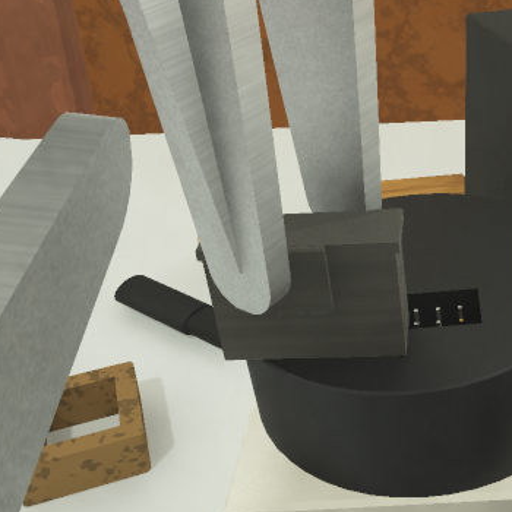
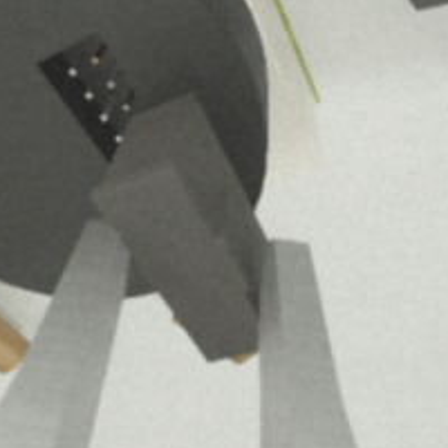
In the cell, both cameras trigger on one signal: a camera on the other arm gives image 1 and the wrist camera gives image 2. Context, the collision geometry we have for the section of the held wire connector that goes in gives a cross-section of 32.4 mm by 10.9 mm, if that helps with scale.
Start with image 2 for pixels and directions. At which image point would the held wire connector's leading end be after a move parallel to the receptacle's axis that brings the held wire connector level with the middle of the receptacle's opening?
(207,184)

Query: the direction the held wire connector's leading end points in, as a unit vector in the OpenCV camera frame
[0.07, -0.63, 0.77]

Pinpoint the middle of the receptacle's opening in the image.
(127,138)

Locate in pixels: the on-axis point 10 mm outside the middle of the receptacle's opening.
(114,173)

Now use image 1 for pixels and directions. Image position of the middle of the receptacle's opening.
(392,312)

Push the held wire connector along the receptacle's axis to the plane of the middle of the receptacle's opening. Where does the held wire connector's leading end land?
(319,342)

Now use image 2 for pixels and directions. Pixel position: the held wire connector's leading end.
(207,186)

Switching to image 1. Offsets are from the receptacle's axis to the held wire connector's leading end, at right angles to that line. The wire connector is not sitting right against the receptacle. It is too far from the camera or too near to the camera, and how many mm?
Too near to the camera, by 5.3 mm.

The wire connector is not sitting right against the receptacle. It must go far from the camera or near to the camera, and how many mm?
Far from the camera, by 5.3 mm.

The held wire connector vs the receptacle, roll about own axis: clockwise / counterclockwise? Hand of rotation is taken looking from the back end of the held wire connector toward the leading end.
Clockwise

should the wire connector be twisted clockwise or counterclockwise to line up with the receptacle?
counterclockwise

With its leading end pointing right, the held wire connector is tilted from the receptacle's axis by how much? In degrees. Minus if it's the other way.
-1.6

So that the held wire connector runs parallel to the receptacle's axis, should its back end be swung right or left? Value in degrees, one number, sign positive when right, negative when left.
-1.6

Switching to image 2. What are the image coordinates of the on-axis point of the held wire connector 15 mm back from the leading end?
(198,242)

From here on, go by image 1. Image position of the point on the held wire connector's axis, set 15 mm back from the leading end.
(307,269)

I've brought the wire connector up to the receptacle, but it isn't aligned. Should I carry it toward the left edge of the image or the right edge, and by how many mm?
The right edge, 14.3 mm

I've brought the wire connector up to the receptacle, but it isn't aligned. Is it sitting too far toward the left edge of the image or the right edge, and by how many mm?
The left edge, 14.3 mm

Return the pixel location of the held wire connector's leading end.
(319,339)

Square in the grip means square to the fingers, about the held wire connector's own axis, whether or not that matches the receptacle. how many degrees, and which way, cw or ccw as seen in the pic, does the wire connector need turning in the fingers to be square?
31.1° cw

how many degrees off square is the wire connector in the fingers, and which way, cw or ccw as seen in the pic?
31.1° ccw

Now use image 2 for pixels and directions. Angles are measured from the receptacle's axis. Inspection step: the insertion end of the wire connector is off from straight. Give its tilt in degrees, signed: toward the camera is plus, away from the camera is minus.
-1.6°

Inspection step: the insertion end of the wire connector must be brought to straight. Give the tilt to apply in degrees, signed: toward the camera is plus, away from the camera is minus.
1.6°
